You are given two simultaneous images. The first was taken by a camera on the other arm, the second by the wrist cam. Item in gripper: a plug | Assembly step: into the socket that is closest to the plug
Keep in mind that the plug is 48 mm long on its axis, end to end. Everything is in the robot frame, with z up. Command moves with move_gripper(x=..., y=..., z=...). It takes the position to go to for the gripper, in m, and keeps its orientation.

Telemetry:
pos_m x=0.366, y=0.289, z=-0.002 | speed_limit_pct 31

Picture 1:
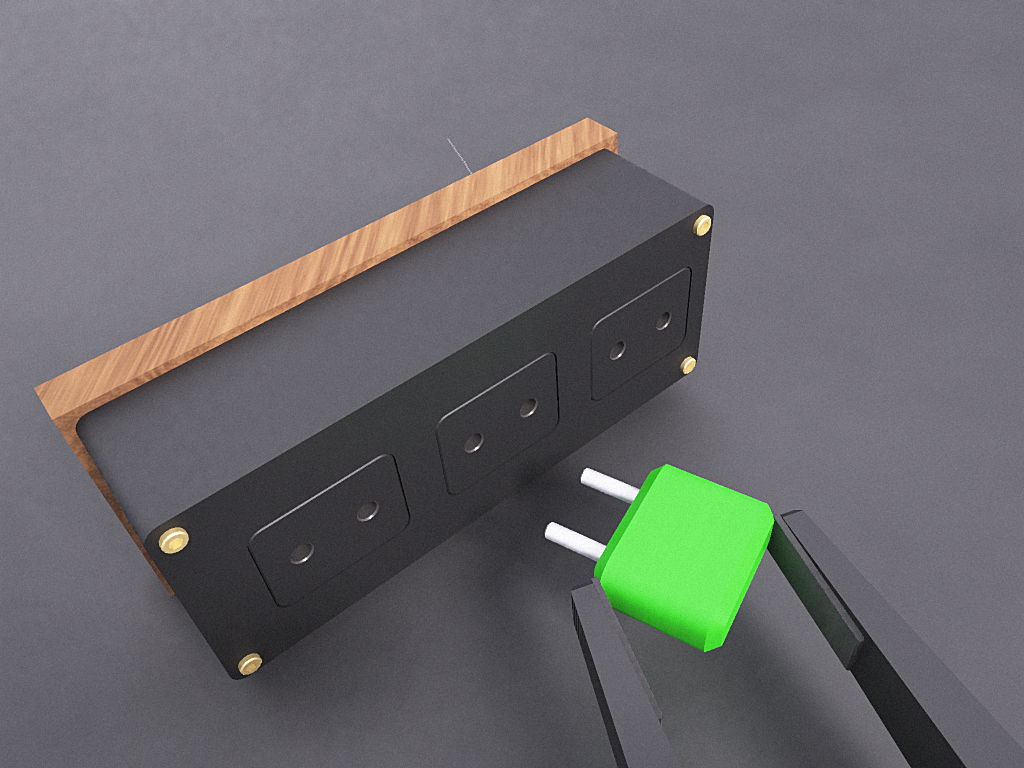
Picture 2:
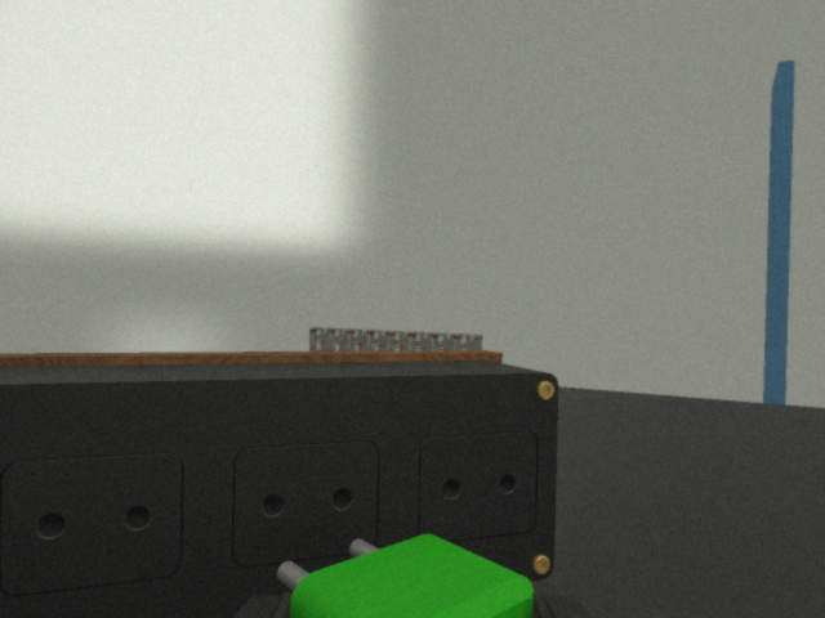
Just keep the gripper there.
move_gripper(x=0.366, y=0.289, z=-0.002)
